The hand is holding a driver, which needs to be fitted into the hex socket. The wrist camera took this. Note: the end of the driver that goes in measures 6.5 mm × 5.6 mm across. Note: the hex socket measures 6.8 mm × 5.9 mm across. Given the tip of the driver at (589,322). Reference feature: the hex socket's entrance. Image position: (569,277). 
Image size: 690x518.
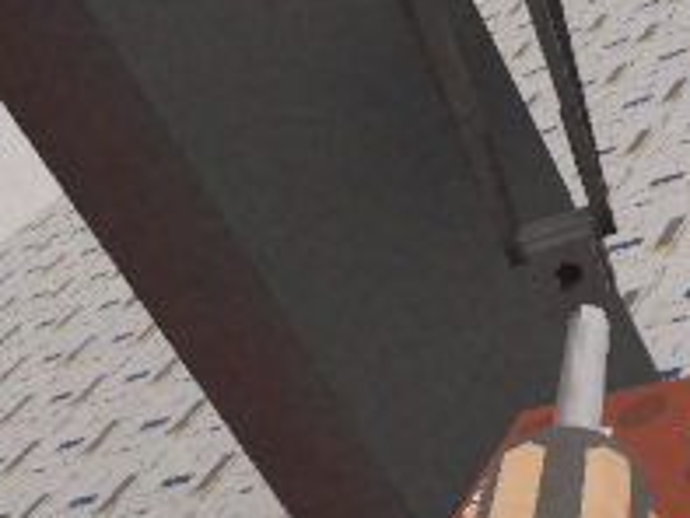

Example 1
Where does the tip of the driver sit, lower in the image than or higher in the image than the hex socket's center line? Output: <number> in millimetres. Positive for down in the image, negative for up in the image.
-9.1

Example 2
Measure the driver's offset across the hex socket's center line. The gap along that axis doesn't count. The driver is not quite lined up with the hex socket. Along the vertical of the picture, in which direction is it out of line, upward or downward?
Upward

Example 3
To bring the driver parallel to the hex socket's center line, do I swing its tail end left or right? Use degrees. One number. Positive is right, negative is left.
3

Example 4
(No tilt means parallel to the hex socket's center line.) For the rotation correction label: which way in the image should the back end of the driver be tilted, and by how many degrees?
Right, 3°

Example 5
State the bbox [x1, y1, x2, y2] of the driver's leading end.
[571, 304, 608, 339]

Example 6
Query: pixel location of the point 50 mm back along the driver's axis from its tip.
(576,426)

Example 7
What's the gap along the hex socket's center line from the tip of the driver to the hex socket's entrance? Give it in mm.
Can't tell exactly from nearly end-on: about 51 to 84 mm. A side view would settle it.

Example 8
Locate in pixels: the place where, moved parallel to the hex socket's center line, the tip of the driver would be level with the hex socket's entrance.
(584,233)

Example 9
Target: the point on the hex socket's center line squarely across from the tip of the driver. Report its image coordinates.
(570,375)

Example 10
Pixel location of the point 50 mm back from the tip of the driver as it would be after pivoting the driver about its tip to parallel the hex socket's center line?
(595,419)
